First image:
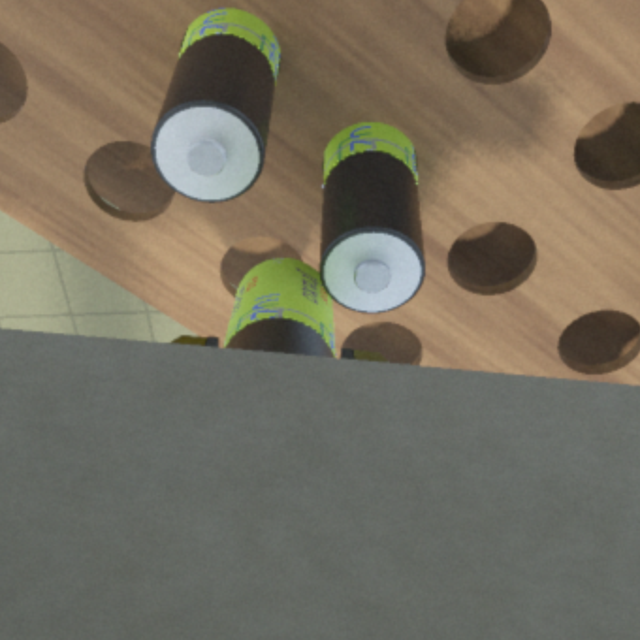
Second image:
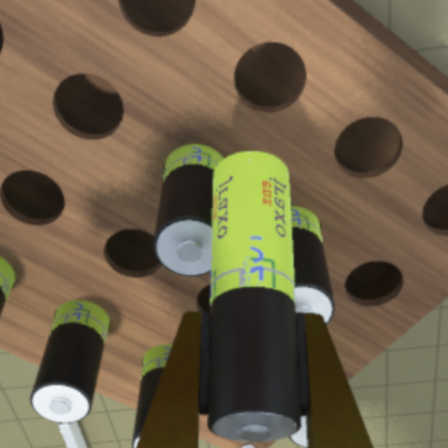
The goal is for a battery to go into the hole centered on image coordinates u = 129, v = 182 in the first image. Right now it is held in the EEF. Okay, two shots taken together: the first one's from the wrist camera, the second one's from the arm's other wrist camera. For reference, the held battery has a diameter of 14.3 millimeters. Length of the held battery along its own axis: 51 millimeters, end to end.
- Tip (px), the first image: (283,304)
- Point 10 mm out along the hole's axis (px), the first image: (118,215)
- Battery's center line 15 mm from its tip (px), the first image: (280,336)
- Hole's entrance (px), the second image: (368,148)
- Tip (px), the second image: (251,175)
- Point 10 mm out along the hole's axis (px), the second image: (376,170)
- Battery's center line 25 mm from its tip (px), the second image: (252,287)
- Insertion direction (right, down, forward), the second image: [0.00, -0.62, 0.78]
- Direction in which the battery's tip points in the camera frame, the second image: [0.01, -0.86, 0.52]
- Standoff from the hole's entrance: 22 mm
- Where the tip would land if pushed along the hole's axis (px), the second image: (248,125)
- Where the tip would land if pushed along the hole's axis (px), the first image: (291,223)
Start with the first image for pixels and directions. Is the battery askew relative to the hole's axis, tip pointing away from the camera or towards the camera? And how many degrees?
20° away
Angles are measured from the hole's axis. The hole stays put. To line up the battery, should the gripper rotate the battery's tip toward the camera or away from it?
Rotate the tip 20° toward the camera.
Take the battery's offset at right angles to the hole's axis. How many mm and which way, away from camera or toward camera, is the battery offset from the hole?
1 mm away from the camera.
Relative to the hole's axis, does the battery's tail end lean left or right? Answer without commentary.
Left
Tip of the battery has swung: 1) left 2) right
2
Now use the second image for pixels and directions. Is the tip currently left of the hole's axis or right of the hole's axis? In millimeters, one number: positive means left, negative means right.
24
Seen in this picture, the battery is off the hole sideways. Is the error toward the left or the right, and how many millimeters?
Toward the left, 24 mm
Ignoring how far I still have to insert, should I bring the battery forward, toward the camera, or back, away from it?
I should bring it back.
